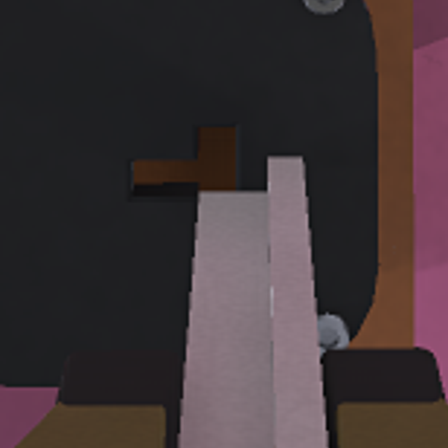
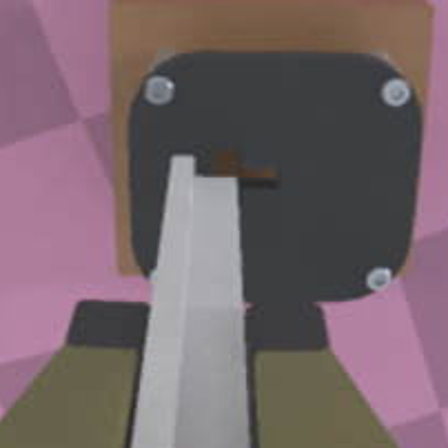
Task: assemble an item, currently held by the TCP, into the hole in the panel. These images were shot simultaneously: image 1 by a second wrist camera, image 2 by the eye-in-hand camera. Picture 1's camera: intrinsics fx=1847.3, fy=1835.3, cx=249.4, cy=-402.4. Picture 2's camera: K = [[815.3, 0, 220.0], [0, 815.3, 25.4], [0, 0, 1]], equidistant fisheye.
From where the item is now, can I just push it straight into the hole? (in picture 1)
No. Shift the item 7 mm left and 1 mm to the near side. Then guide it straight in.
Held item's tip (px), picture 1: (251, 206)
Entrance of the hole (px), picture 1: (183, 179)
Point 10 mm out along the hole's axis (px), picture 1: (180, 212)
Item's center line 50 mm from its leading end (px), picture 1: (251, 442)
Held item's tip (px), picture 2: (204, 185)
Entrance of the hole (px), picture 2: (246, 179)
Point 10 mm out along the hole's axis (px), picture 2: (247, 204)
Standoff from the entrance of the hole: 5 mm
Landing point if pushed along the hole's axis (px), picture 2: (205, 172)
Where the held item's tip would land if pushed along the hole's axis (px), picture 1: (251, 190)
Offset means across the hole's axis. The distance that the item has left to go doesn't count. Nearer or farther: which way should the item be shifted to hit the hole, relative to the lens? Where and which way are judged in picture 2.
Farther
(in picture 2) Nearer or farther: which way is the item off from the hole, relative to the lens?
Nearer
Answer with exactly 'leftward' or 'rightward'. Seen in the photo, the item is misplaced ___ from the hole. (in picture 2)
leftward
